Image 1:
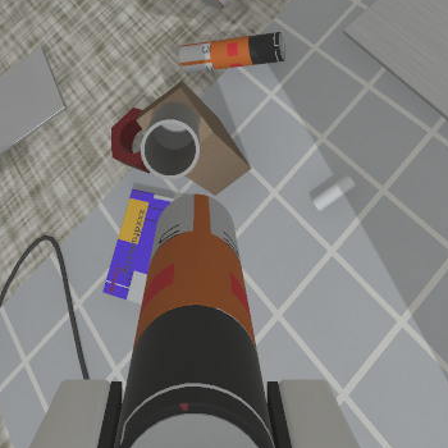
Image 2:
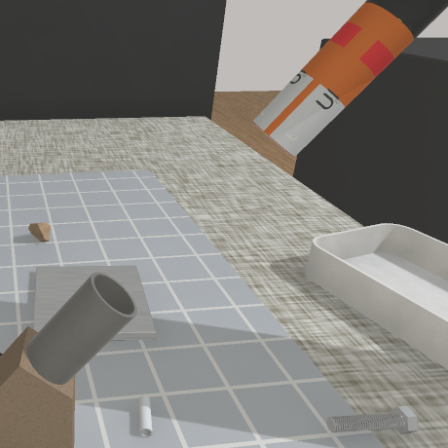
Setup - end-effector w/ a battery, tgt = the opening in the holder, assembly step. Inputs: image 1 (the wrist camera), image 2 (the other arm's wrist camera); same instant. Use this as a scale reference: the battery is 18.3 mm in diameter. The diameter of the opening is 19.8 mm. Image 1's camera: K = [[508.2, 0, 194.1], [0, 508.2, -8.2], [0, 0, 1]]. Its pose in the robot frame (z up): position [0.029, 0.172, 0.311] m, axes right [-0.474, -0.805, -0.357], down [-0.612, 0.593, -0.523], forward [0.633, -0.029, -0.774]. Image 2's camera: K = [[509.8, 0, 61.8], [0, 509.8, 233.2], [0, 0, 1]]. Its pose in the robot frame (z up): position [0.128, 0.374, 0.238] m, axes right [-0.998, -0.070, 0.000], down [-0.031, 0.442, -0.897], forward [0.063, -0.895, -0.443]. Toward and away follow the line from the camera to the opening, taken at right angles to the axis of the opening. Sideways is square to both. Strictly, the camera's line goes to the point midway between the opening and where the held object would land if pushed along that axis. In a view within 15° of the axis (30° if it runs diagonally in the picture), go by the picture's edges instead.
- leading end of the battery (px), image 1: (195, 233)
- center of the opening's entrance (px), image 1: (170, 149)
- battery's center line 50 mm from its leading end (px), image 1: (194, 391)
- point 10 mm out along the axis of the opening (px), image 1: (168, 156)
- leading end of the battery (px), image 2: (272, 139)
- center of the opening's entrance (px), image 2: (114, 294)
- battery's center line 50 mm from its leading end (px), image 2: (399, 10)
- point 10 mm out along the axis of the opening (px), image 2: (131, 276)
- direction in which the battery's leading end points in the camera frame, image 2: [-0.60, 0.70, 0.39]
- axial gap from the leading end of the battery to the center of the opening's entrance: 77.5 mm
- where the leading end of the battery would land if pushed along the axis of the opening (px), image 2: (124, 290)
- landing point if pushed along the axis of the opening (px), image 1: (195, 148)
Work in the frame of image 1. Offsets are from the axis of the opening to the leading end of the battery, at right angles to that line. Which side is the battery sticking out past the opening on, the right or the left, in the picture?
right
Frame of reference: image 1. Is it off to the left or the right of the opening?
right
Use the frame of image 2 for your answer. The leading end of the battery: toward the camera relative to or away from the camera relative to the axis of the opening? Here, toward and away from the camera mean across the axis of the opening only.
away
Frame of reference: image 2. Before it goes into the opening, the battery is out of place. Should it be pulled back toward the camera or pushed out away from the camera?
Pulled back
